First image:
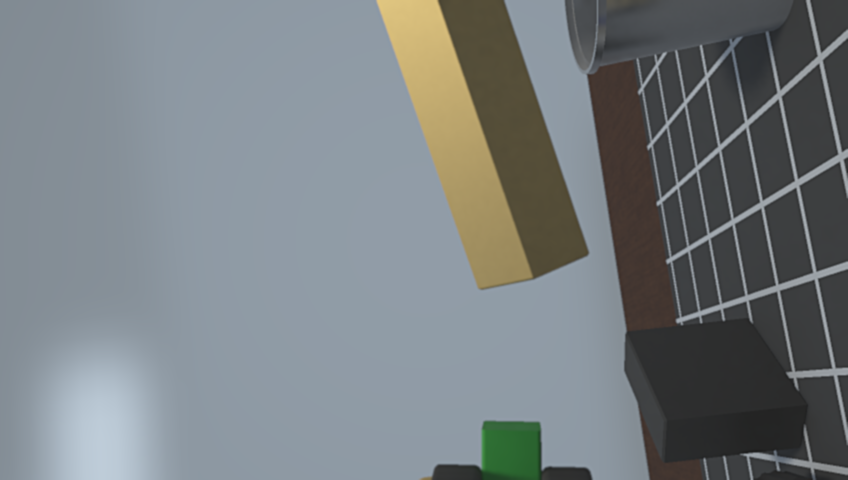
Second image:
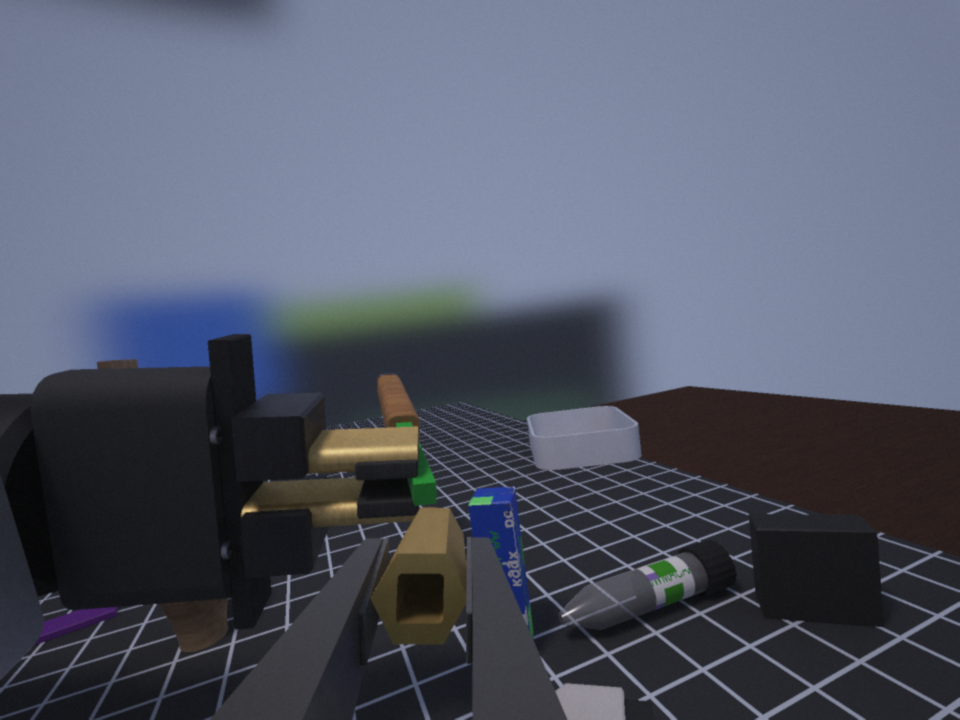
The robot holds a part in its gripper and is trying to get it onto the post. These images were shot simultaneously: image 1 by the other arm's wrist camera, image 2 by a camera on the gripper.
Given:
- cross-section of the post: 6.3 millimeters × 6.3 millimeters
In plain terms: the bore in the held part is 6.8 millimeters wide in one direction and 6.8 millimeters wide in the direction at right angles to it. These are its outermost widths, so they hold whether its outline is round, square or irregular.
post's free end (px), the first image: (511, 425)
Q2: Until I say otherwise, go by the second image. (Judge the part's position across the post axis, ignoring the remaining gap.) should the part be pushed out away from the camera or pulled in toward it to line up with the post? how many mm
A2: pulled in toward the camera, 2.4 mm
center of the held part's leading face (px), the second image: (434, 533)
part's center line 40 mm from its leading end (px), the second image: (423, 581)
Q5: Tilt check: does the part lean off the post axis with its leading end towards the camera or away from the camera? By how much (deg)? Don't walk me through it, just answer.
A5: away, 21°
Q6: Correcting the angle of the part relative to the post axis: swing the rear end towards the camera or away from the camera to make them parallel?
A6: away
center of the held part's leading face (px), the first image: (534, 267)
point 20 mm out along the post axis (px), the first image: (510, 242)
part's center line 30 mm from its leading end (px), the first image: (443, 3)
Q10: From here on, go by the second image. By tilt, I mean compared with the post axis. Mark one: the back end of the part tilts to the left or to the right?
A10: left
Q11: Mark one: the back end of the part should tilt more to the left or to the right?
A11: right
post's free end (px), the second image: (425, 494)
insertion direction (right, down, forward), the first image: [0.00, 1.00, -0.06]
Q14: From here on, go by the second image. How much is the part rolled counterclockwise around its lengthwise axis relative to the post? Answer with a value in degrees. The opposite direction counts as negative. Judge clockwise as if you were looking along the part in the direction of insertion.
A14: -4
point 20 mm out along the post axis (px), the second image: (437, 529)
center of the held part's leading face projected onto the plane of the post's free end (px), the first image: (535, 426)
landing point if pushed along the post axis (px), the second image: (424, 502)
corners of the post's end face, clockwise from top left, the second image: (413, 484), (436, 482), (436, 503), (414, 506)
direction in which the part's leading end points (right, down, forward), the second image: [-0.05, 0.17, 0.98]
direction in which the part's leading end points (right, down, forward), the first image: [0.33, 0.94, 0.10]
